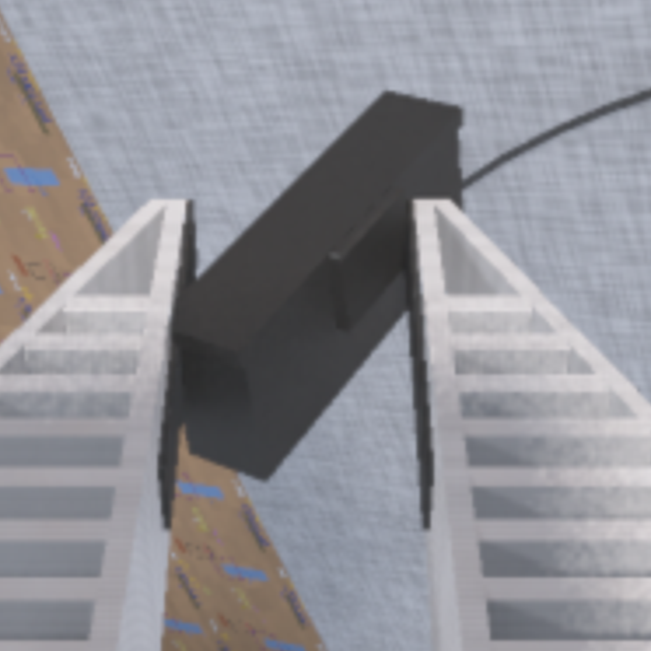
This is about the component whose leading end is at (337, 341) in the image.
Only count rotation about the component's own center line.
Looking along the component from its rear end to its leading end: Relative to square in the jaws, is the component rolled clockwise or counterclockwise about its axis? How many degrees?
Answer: clockwise, 31 degrees

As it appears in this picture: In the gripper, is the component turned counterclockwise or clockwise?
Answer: clockwise

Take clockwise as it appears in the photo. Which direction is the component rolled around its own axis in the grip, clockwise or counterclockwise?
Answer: clockwise

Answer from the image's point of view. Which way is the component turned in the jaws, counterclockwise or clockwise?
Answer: clockwise
